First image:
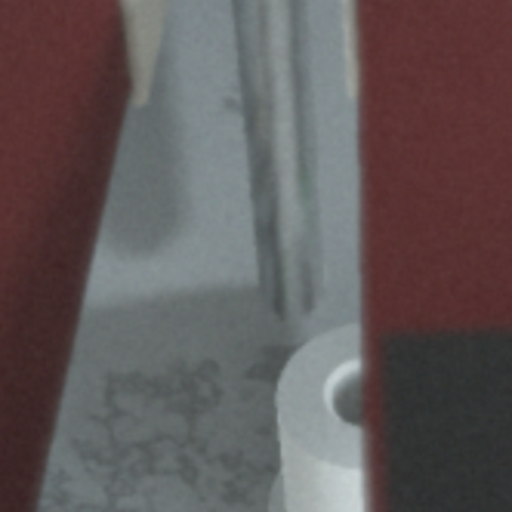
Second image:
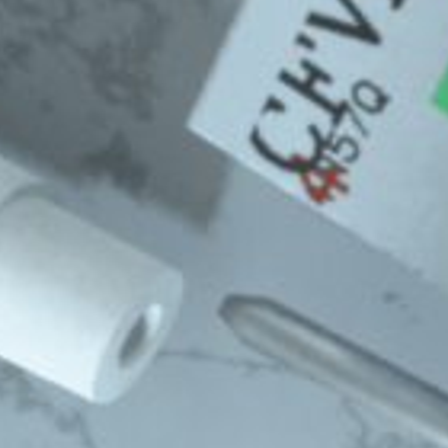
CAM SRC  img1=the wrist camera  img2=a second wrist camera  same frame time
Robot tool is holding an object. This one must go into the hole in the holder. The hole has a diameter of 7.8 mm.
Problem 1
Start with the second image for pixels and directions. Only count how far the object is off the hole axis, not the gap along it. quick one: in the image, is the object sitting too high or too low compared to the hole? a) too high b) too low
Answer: a
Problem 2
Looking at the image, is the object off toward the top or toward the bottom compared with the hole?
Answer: It's off toward the top of the image.
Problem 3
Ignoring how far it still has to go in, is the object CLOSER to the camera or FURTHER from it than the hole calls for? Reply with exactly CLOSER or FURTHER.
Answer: FURTHER
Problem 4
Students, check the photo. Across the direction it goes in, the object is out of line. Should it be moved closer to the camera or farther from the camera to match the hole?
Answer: Closer
